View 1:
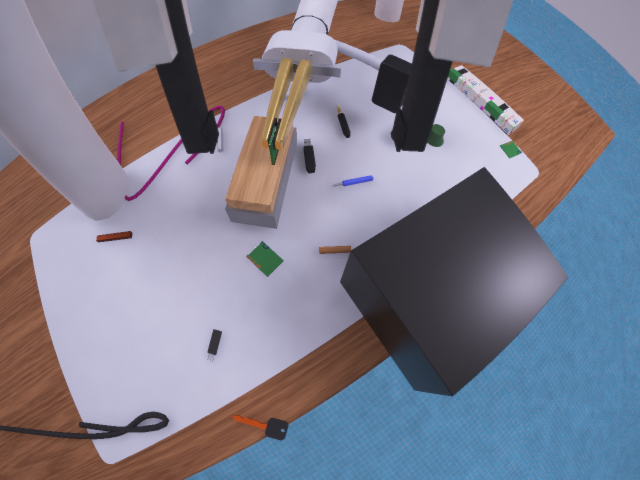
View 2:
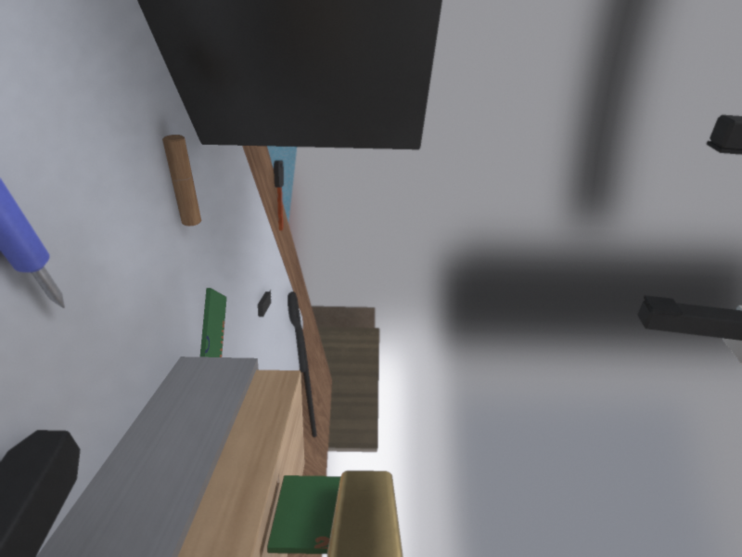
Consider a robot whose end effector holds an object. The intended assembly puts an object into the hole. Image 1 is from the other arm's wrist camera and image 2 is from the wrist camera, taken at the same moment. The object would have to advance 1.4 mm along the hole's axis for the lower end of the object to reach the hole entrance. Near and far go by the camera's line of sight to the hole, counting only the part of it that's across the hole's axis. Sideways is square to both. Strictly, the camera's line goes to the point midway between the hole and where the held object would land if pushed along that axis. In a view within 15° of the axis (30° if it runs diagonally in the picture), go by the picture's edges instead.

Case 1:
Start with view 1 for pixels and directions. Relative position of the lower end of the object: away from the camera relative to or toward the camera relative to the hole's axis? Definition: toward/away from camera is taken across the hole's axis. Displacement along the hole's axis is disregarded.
Toward
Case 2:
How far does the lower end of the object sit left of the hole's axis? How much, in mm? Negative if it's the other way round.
0
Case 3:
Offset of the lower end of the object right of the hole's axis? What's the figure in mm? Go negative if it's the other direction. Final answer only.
0
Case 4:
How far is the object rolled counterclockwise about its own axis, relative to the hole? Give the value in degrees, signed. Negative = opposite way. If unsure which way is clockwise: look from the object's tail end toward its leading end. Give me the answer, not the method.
0
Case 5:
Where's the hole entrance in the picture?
[275, 155]
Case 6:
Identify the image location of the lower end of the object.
[275, 155]
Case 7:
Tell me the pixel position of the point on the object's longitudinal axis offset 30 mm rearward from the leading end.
[272, 136]
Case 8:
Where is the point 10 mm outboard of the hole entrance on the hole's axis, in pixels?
[274, 149]
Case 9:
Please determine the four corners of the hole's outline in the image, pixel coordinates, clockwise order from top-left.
[276, 145], [279, 146], [274, 164], [271, 164]
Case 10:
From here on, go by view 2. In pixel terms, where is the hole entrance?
[270, 513]
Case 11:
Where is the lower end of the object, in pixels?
[276, 511]
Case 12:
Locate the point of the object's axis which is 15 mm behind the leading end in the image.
[330, 512]
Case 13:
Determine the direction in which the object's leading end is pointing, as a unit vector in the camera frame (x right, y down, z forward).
[-1.00, -0.02, -0.01]
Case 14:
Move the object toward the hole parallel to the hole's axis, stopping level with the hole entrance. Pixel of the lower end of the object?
[271, 511]
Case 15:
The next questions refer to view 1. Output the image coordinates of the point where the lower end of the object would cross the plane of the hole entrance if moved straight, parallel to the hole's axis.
[275, 155]
